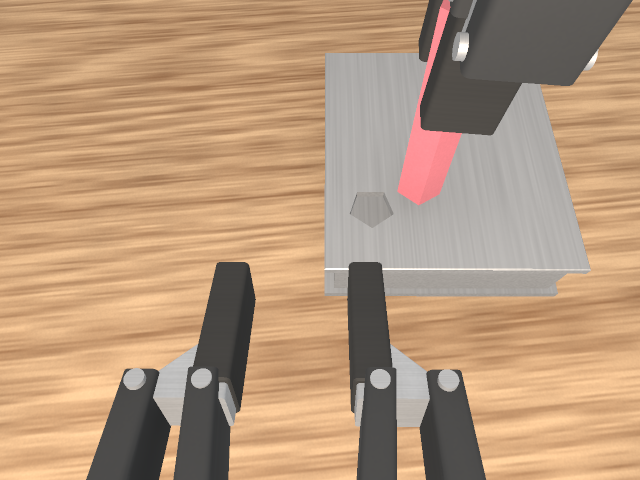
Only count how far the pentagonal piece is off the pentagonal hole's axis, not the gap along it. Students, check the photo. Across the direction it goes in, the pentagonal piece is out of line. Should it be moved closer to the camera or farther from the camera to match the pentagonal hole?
Closer
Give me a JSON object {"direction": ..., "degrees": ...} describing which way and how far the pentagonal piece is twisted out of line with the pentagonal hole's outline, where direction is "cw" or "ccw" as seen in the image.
{"direction": "cw", "degrees": 4}
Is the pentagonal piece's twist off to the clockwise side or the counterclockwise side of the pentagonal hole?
clockwise
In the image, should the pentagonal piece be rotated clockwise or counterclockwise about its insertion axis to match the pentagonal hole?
counterclockwise
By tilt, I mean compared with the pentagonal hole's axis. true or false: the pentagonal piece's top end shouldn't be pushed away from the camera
true
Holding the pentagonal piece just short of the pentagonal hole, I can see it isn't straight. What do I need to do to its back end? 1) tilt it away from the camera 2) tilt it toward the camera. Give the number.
2
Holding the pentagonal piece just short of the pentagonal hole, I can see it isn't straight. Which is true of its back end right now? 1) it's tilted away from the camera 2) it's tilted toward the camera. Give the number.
1
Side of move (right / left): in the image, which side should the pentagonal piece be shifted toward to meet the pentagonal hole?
Left
